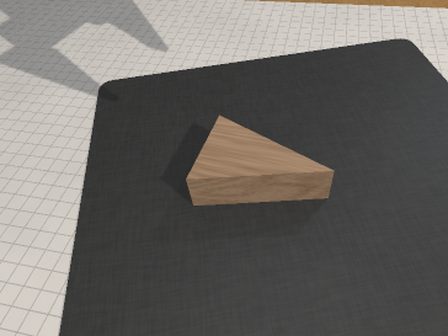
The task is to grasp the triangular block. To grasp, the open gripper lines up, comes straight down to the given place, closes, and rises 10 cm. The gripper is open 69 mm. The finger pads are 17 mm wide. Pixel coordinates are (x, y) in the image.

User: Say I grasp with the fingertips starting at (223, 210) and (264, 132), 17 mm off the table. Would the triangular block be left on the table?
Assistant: No.
